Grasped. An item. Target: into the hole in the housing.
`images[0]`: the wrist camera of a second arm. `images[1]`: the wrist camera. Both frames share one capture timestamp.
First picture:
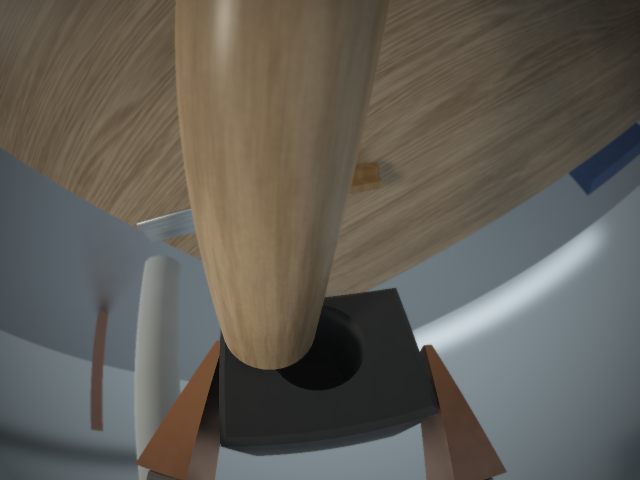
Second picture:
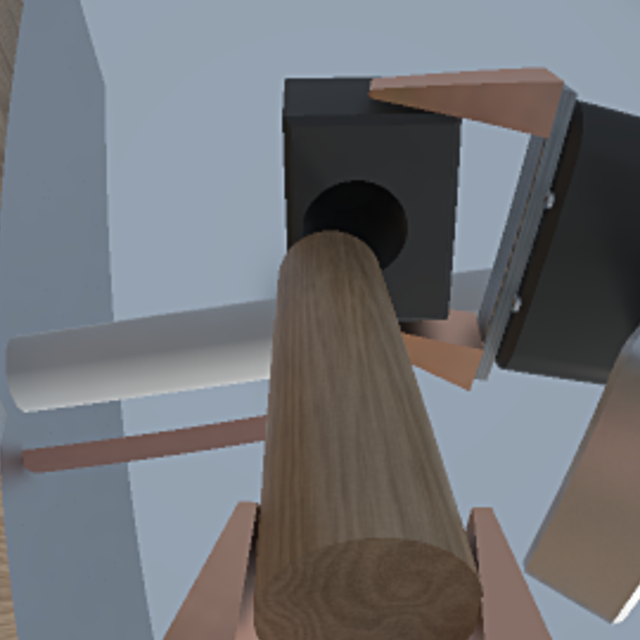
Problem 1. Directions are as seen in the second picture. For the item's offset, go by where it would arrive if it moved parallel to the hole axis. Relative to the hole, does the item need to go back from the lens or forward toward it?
Forward toward the lens, 13.2 mm.
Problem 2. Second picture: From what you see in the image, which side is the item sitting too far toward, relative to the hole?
The left
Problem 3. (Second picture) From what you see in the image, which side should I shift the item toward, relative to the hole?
The right
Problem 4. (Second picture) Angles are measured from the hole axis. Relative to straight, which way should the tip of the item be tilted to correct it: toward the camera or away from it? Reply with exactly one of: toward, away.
toward
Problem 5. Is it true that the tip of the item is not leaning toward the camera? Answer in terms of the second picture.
Yes
